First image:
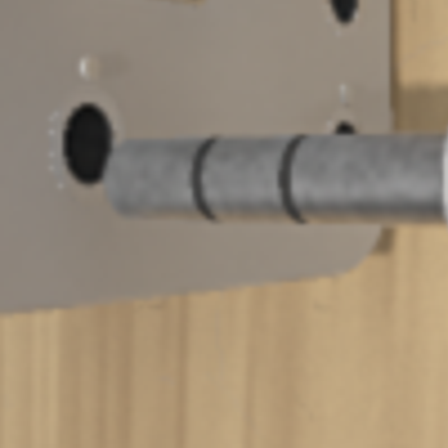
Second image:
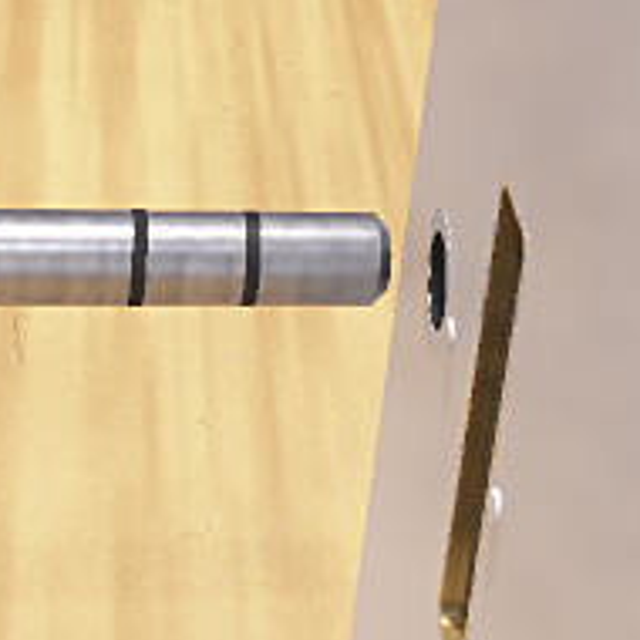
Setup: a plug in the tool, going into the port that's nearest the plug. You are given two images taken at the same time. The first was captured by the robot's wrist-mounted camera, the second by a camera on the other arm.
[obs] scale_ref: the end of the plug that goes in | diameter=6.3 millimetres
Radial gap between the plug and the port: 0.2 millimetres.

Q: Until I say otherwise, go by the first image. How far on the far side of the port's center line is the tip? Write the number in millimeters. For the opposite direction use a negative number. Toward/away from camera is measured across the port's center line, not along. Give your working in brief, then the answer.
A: The first image: tip at (121,179), port at (89,144)
The second image: tip at (385,259), port at (437,280)
Let g be the gap along the axis, d the offset away from the first image's camera, and s the offset downward in the first image
s ≈ 2.8 mm
In the first image it looks 2.5 mm out along the axis: 0.77 g + 0.64 d - 0.01 s = 2.5
In the second image it looks -1.4 mm across the axis (down is positive): 0.84 d - 0.54 s = -1.4
Solving: g = 3.2 mm, d = 0.1 mm
Answer: 0.1
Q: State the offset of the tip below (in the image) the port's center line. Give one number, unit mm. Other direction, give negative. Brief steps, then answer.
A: Tip at (121,179), port at (89,144)
Gap along the axis ≈ 3.2 mm
Pushed straight in, it lands at (90,179)
Its miss has a component of 34.9 px down in the image
Scale that way ≈ 12.44 px/mm
Offset = 34.9 / 12.44 = 2.8 mm
Answer: 2.8
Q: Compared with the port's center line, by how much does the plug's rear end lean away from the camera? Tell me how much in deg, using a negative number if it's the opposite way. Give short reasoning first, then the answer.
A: If it were straight, the plug would be seen about 52° from end-on
It's seen about 52° from end-on
Its rear end leans 52 - 52 = 0°
Answer: 0
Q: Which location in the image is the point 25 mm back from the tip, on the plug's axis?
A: (407,179)
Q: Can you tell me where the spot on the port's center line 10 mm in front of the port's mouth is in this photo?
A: (190,142)
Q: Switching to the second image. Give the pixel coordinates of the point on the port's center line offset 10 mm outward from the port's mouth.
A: (291,280)
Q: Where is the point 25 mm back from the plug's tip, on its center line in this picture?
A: (13,257)
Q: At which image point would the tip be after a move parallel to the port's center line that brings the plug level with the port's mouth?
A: (431,259)
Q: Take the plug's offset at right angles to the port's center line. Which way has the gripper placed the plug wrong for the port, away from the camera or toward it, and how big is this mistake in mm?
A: Away from the camera, 2.4 mm.
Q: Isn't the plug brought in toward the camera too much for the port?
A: No
